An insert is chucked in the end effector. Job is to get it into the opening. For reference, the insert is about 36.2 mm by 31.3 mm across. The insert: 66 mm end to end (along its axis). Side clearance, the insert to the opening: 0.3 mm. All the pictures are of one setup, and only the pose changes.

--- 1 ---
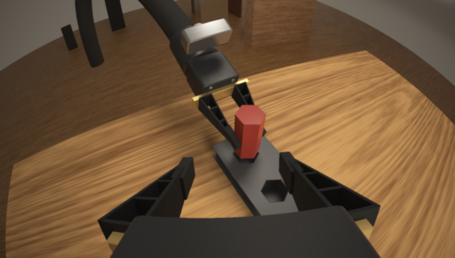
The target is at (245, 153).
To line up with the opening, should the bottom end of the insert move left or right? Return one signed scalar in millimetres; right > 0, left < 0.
0.0

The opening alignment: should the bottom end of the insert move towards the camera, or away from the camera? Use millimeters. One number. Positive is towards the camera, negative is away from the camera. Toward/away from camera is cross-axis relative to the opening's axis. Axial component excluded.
0.0

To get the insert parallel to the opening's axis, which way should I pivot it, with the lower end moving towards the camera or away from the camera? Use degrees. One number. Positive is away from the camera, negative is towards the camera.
0
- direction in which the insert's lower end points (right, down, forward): [-0.01, 0.67, 0.74]

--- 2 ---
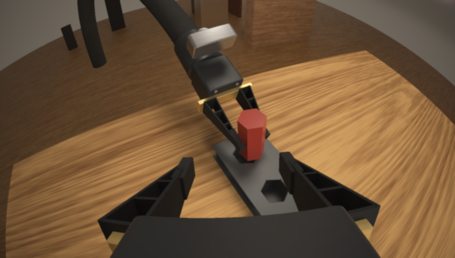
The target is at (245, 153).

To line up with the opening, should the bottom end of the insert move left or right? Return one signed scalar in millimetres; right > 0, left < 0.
-7.7

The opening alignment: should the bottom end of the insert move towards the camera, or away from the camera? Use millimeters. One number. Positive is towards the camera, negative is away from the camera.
4.7

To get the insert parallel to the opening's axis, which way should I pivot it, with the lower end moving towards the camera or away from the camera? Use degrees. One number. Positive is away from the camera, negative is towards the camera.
-1
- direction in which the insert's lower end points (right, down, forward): [0.08, 0.66, 0.74]

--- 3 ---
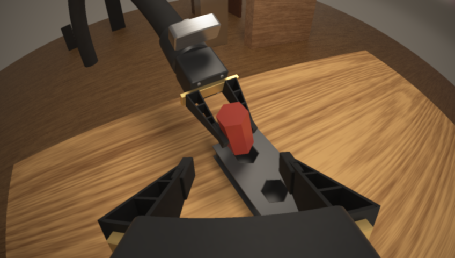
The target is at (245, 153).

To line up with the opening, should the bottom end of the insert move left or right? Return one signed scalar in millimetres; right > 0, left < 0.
8.6

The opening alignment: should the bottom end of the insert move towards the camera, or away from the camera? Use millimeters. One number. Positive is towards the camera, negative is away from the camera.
0.4

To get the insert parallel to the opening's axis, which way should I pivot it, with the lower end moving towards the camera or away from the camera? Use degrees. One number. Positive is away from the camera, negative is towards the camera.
-9
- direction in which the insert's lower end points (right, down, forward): [0.20, 0.56, 0.81]

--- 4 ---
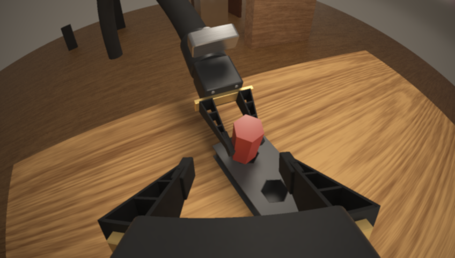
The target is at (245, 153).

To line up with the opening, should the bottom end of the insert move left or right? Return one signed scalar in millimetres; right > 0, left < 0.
4.2

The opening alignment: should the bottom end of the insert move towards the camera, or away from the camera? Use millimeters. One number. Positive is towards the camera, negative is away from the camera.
-3.3

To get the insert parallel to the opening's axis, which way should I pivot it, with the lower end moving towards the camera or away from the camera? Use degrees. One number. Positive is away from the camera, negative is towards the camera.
-11
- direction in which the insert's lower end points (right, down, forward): [-0.03, 0.51, 0.86]

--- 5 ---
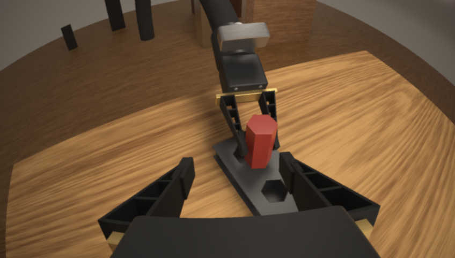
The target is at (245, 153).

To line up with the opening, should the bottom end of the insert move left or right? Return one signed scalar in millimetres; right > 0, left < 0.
-17.2

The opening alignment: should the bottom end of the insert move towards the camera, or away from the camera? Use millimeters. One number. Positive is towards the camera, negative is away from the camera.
-10.5

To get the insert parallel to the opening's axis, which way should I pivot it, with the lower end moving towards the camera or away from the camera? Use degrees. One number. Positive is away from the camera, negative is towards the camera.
2
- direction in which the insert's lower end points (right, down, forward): [0.02, 0.70, 0.72]

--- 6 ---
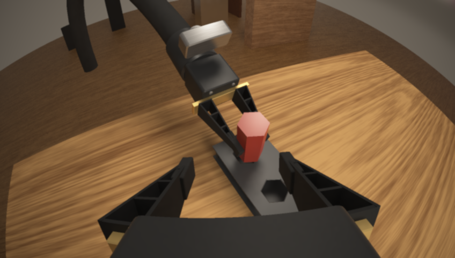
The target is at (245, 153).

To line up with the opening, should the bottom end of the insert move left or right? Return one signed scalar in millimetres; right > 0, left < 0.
-4.5

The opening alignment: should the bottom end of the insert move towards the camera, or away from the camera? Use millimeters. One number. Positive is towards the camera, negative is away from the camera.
-5.1

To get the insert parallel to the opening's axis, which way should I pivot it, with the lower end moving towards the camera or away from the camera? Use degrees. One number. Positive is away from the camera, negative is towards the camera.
-9
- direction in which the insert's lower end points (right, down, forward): [0.02, 0.55, 0.84]

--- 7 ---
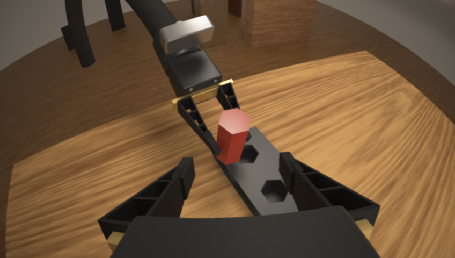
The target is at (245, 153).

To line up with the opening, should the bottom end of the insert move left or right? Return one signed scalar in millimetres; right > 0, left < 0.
24.0

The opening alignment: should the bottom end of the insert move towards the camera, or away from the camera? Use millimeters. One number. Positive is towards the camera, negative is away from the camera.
-16.2

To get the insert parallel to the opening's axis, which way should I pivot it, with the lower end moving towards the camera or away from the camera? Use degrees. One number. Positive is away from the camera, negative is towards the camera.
-4
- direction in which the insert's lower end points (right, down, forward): [-0.11, 0.60, 0.79]

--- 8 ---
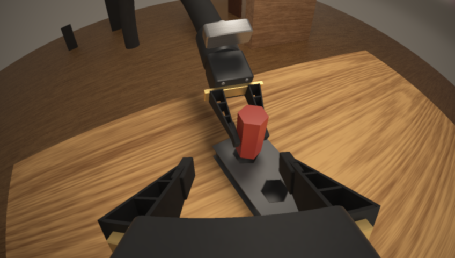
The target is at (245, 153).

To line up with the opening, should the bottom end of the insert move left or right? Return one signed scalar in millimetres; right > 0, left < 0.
-2.3

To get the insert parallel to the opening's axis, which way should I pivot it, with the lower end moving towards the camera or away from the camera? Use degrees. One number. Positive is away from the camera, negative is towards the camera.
0
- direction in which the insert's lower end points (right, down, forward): [-0.02, 0.67, 0.74]
